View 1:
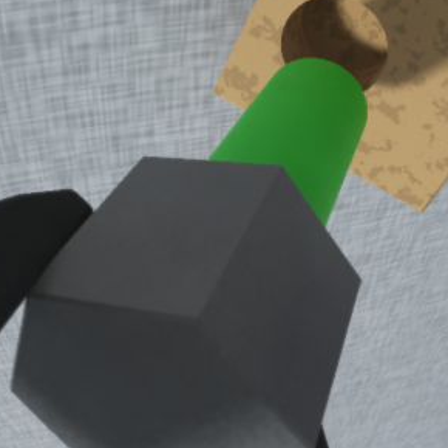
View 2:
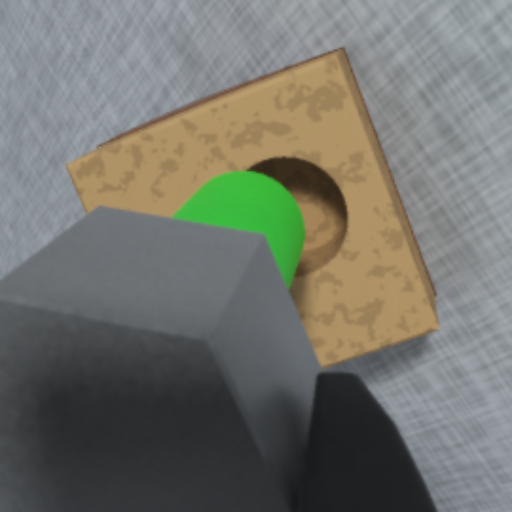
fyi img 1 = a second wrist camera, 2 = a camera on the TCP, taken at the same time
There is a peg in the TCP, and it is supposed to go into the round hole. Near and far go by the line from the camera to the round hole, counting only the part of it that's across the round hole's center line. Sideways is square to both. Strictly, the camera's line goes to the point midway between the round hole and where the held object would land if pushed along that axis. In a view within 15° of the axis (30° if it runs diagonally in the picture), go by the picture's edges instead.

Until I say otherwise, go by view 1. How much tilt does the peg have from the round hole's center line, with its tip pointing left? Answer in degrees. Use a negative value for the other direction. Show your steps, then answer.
Tip at (315, 108)
50 mm back along its center line: (246, 228)
If it were straight, that would be at (246, 228)
The difference has a component of 0.0 px left
At about 5.86 px/mm, that's 0.0 / 5.86 = 0.0 mm
Its back end leans asin(0.0 / 50) = 0° that way
So: 0
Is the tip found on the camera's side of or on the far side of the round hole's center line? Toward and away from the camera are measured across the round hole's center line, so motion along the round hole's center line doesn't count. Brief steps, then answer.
View 1: tip at (315, 108), round hole at (333, 48)
View 2: tip at (243, 231), round hole at (285, 218)
Let g be the gap along the axis, d the offset away from view 1's camera, and s the offset to the right in view 1
s ≈ 4.0 mm
In view 1 it looks 14.0 mm out along the axis: 0.39 g + 0.92 d - 0.03 s = 14.0
In view 2 it looks 6.1 mm out along the axis: 0.28 g - 0.67 d + 0.68 s = 6.1
Solving: g = 24.2 mm, d = 5.1 mm
So: far side
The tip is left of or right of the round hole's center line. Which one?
right
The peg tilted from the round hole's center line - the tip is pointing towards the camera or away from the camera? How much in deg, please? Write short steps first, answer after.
Tip at (315, 108)
50 mm back along its center line: (246, 228)
If it were straight, that would be at (246, 228)
The difference has a component of 0.0 px towards the camera
At about 4.54 px/mm, that's 0.0 / 4.54 = 0.0 mm
Its back end leans asin(0.0 / 50) = 0° that way
So: 0°
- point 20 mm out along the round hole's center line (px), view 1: (315, 75)
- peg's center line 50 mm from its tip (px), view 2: (186, 325)
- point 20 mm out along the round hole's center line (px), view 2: (274, 242)
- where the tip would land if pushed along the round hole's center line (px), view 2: (262, 203)
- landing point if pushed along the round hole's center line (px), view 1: (336, 71)
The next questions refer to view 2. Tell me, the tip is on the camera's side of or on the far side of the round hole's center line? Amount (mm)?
camera's side, 0.4 mm
